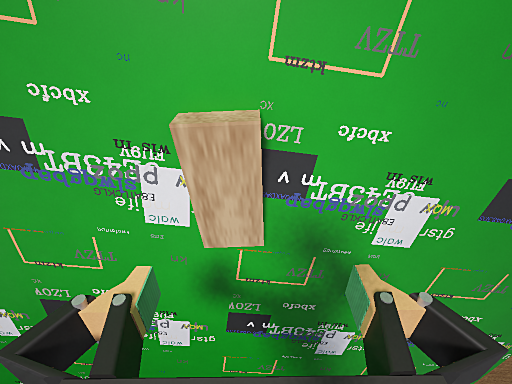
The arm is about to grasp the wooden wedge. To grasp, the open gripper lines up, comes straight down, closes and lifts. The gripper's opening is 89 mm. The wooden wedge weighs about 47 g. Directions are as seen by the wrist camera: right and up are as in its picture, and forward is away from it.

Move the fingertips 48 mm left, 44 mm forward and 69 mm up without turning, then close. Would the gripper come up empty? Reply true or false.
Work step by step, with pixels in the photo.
Open fingertips: [107, 147] and [248, 147]
Their height above the table: 15 mm
Way in: a finger hits the wooden wedge at [248, 136].
Answer: true
